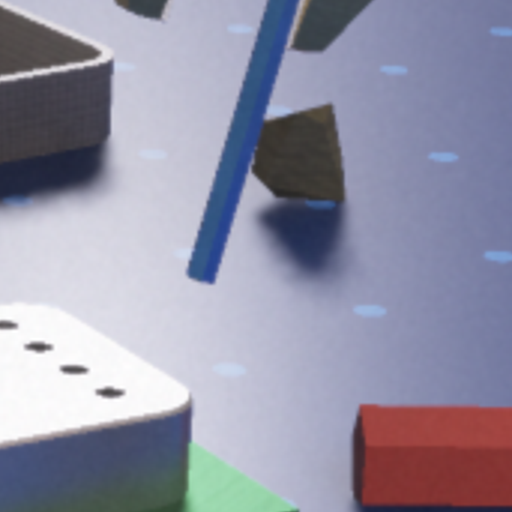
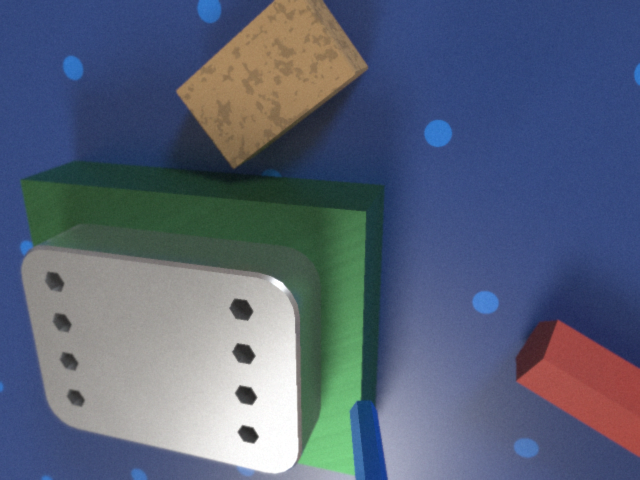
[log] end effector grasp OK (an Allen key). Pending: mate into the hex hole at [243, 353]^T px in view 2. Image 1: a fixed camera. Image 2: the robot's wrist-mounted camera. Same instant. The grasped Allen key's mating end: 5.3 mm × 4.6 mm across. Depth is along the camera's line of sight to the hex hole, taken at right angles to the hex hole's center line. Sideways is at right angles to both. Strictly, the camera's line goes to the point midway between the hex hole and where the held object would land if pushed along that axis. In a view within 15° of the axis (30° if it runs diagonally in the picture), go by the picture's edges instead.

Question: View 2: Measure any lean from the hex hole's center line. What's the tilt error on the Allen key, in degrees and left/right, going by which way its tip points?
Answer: 15° left
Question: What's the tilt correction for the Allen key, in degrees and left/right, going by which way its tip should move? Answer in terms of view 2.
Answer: 15° right
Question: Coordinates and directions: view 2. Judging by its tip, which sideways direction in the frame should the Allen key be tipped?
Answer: Right
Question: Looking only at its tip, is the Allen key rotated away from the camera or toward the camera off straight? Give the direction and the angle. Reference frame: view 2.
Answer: Away from the camera, 9°
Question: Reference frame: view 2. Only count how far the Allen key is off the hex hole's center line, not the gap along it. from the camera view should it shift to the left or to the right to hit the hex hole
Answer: to the left
